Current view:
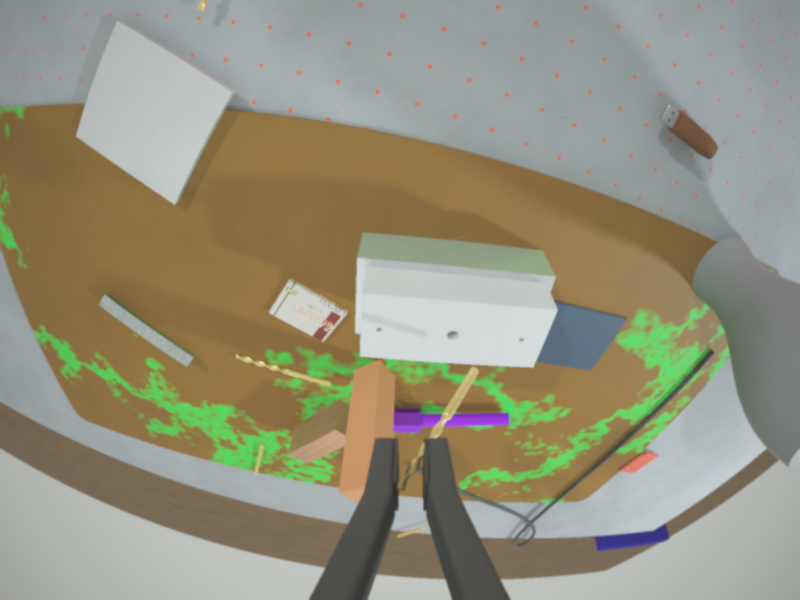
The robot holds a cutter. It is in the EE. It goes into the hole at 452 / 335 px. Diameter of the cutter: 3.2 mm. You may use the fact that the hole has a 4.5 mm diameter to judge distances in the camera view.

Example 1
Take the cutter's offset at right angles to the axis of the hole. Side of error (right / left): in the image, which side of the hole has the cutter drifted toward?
Right
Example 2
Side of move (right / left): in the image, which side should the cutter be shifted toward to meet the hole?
Left
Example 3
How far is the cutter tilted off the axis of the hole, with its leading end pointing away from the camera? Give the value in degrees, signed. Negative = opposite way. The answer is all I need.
9.6
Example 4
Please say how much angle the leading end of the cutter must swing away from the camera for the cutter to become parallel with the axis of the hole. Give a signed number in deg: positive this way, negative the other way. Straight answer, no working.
-9.6
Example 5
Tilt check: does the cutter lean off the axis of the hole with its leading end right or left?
Right
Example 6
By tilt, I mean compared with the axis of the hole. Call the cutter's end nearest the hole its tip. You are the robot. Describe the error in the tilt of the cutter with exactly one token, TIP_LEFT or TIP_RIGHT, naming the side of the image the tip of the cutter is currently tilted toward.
TIP_RIGHT
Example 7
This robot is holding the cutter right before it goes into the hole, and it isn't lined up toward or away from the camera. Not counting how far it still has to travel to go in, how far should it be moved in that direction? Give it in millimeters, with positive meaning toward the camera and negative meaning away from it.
+9.7 mm
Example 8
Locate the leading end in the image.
[474, 370]
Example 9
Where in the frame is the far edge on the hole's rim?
[453, 339]
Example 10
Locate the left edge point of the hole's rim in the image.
[446, 336]
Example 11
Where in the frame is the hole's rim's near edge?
[451, 331]
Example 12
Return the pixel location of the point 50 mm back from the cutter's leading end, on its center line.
[410, 471]
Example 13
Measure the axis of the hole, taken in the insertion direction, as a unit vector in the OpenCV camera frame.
[0.02, -0.61, 0.79]
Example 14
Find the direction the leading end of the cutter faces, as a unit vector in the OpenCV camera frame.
[0.50, -0.49, 0.72]
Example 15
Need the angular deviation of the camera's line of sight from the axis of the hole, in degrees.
43.1 deg
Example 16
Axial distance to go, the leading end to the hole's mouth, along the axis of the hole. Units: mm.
10.2 mm
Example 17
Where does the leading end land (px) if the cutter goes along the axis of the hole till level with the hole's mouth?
[471, 350]
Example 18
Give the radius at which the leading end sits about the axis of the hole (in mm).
11.7 mm
